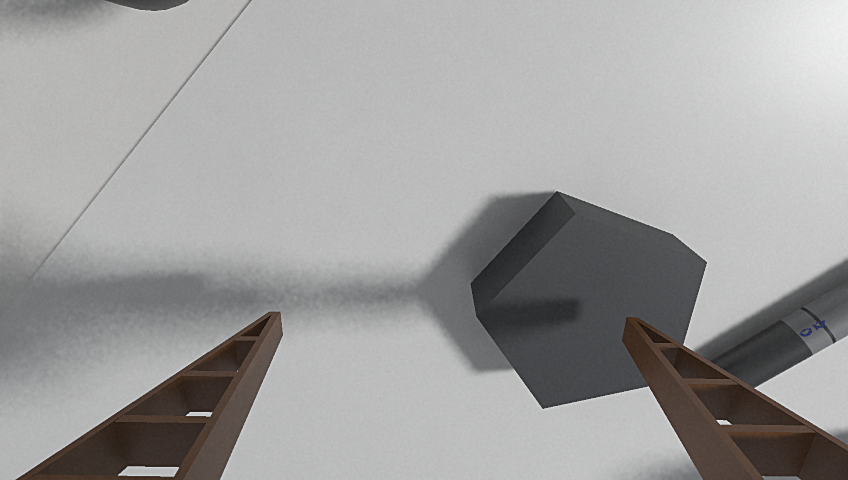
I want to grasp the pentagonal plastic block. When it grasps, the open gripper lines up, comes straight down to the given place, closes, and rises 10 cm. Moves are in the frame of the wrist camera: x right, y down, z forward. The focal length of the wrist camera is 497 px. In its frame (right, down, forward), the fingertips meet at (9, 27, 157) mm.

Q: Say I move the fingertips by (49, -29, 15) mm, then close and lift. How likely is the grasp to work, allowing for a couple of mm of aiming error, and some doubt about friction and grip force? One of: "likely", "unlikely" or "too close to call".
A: too close to call
